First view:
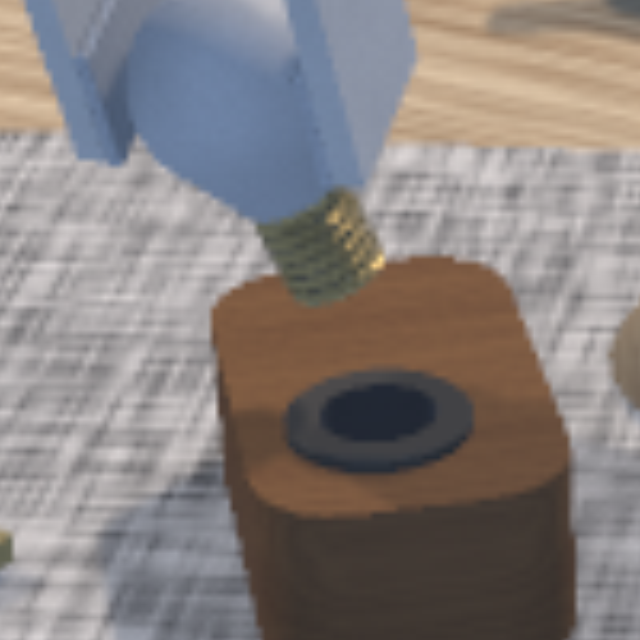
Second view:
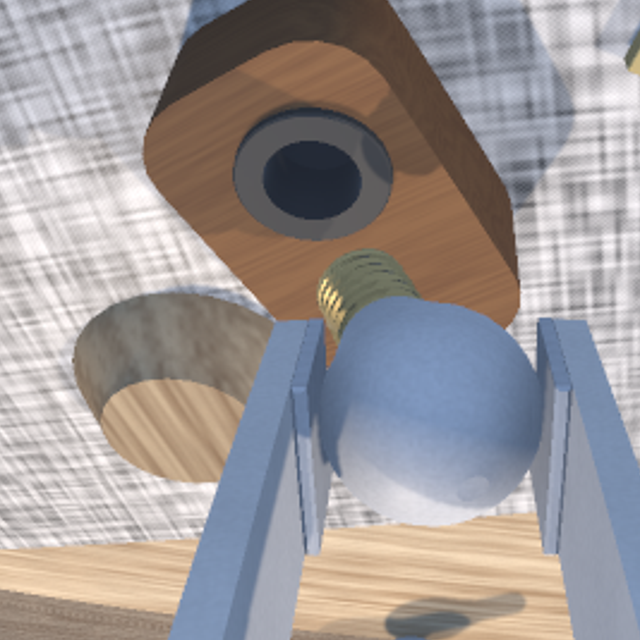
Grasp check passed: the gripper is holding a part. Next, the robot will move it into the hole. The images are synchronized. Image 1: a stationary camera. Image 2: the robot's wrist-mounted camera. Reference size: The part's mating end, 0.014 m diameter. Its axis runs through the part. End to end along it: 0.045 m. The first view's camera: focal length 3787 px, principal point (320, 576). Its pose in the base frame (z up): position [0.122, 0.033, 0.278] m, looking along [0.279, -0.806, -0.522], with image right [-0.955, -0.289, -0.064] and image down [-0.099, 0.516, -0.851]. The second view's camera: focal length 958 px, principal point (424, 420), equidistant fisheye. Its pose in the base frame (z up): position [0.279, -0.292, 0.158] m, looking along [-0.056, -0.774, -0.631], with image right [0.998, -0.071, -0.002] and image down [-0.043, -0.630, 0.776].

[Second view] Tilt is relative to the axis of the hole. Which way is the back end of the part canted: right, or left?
It's canted right.
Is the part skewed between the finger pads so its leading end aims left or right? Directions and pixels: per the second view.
left
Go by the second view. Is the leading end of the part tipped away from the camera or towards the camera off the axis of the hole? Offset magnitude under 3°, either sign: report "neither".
away
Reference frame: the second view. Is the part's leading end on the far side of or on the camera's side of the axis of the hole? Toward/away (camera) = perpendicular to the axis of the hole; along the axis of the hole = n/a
far side
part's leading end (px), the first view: (340, 276)
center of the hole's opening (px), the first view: (378, 412)
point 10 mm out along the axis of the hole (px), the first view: (373, 345)
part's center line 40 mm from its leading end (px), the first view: (204, 23)
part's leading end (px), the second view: (359, 286)
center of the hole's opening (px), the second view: (311, 181)
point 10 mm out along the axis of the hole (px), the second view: (306, 221)
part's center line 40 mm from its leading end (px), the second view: (457, 461)
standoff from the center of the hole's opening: 15 mm
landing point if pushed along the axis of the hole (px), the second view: (364, 224)
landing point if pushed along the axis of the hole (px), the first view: (346, 374)
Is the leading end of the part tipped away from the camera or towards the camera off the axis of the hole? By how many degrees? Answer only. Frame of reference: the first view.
away, 1°
